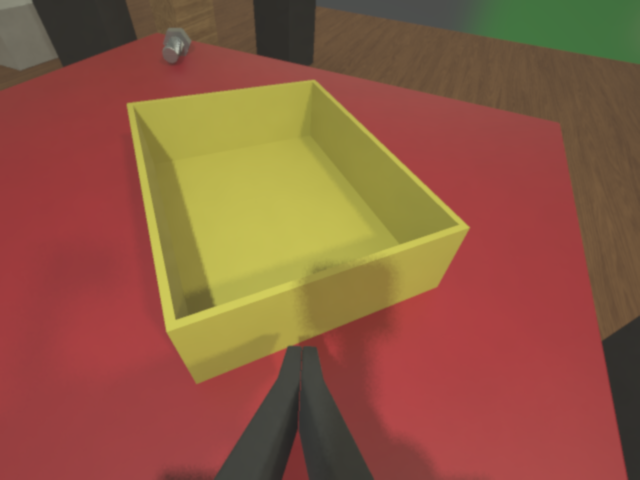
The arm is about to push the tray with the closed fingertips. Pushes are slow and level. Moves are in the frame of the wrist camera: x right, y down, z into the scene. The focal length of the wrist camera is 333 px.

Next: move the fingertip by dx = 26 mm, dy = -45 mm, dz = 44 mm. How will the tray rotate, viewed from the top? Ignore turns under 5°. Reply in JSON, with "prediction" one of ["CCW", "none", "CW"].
{"prediction": "CCW"}
